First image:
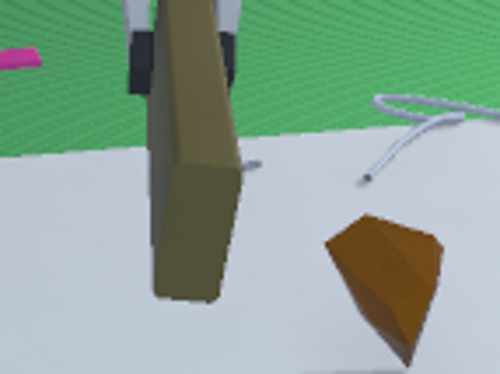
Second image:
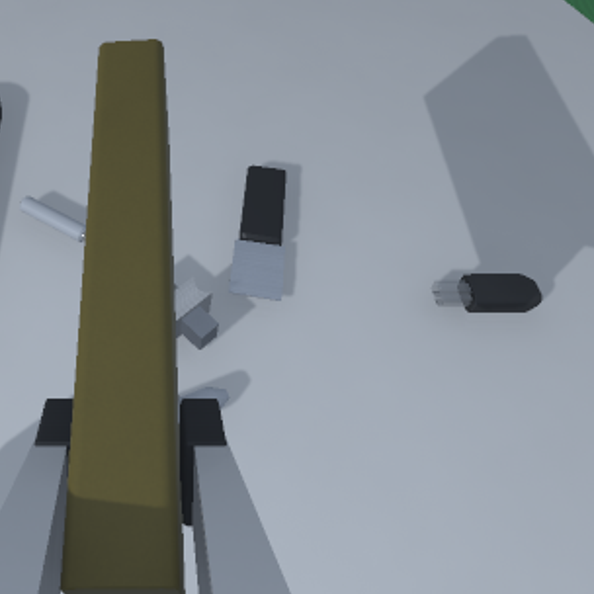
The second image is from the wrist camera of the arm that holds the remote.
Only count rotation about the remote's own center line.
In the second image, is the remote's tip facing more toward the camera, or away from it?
Away
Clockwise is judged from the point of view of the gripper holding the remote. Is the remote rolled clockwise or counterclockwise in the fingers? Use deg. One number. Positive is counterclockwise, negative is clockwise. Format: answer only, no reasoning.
4
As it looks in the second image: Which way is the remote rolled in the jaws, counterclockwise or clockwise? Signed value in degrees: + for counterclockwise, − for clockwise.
4
